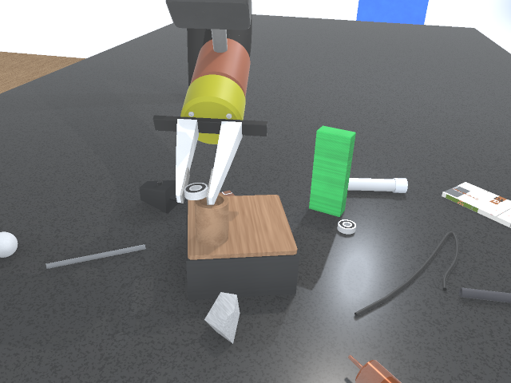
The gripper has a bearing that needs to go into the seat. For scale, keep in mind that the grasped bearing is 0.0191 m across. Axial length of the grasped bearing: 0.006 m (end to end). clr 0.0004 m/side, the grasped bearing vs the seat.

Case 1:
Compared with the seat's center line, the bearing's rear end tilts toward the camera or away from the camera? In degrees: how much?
away, 2°
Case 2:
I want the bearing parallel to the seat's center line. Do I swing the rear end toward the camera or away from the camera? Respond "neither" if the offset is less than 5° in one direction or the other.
neither
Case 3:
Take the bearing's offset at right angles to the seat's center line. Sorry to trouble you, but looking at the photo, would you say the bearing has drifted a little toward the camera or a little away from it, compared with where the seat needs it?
toward
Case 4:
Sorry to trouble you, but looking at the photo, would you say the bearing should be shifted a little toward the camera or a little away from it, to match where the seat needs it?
away
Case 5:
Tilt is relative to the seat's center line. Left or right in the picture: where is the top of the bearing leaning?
Left
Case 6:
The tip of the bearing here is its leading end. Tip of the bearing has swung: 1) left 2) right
2
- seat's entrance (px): (211, 200)
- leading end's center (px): (196, 194)
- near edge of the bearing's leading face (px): (196, 200)
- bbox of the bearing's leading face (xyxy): [185, 189, 208, 200]
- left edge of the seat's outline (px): (199, 200)
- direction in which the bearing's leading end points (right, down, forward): [0.10, 0.88, 0.46]
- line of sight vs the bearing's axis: 63°
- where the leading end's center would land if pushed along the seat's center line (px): (197, 202)
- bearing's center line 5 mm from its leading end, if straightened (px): (196, 189)
